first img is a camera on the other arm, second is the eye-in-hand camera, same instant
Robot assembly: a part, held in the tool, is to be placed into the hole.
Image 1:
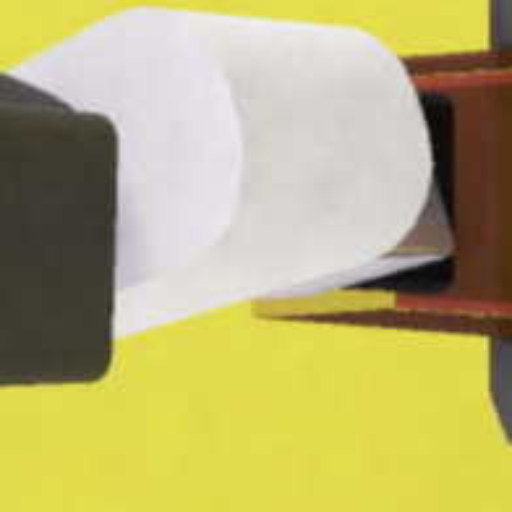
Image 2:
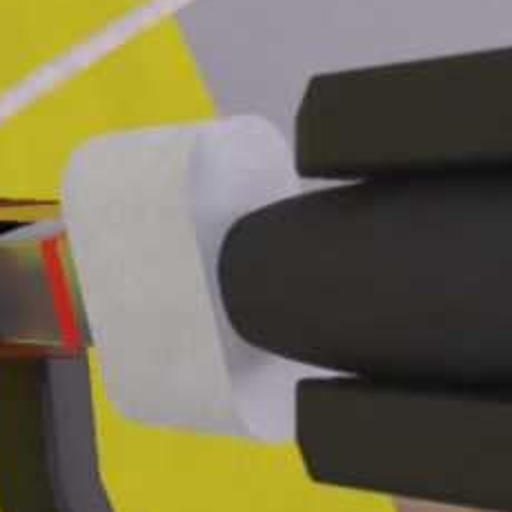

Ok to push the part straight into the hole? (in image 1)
Not yet. Twist the part 17 degrees clockwise, as seen from its tail end. Then slide it straight in.
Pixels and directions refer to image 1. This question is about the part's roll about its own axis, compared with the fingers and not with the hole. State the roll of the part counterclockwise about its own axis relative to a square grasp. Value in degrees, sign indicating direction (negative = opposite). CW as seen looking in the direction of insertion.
+17
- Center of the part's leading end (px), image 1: [358, 193]
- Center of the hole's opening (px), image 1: [361, 193]
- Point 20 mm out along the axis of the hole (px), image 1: [119, 193]
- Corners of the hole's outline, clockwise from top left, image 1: [277, 100], [454, 90], [454, 296], [277, 285]
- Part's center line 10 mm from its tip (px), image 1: [245, 194]
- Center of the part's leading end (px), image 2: [26, 278]
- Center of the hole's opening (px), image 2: [25, 279]
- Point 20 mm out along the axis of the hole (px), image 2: [194, 279]
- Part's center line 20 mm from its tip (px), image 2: [194, 278]
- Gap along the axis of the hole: 0.2 mm
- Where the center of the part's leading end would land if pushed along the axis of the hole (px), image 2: [25, 278]
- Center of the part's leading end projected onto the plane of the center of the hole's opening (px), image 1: [360, 193]
